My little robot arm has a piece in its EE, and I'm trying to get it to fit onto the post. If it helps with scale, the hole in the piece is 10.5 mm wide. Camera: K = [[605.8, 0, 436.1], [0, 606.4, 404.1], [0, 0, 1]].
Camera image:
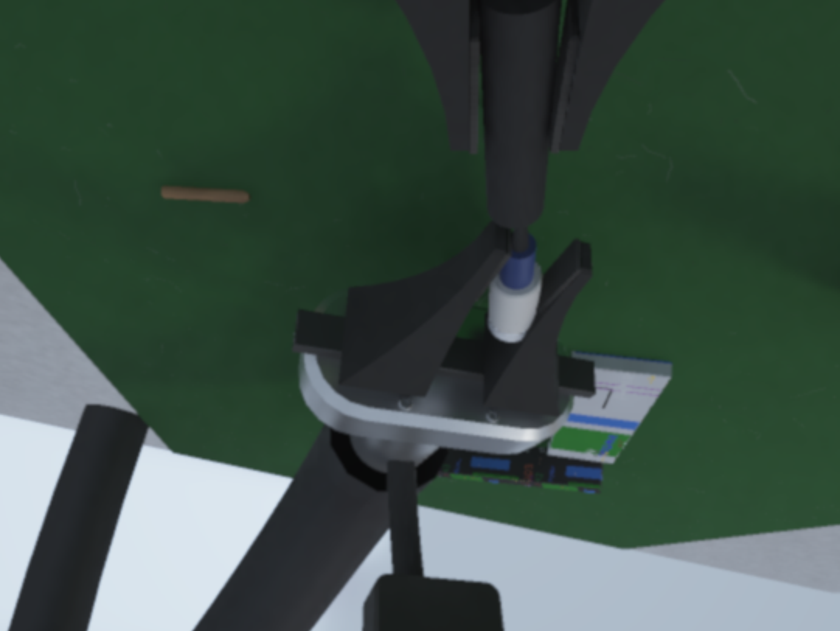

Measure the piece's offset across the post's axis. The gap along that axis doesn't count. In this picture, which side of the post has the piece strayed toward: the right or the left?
It has strayed toward the left.
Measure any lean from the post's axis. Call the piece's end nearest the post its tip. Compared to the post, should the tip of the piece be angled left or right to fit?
Left.
